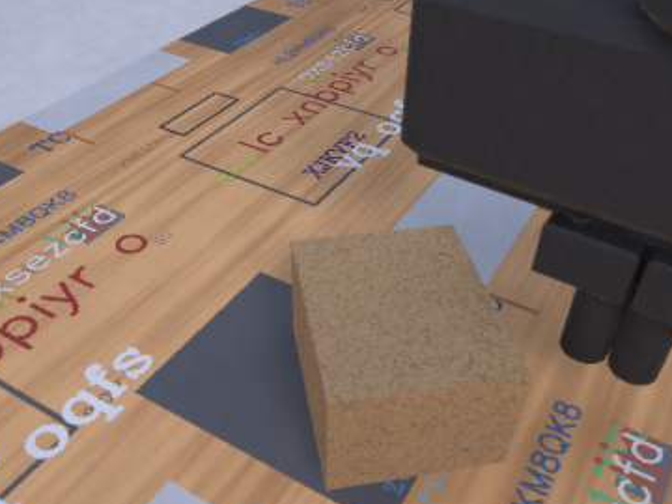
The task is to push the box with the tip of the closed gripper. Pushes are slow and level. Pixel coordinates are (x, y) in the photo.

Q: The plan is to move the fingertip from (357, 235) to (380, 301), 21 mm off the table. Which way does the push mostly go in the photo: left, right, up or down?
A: down

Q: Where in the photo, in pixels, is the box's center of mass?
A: (394, 347)

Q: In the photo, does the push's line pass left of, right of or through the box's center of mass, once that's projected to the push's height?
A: Through it

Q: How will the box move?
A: It slides along with almost no turn.
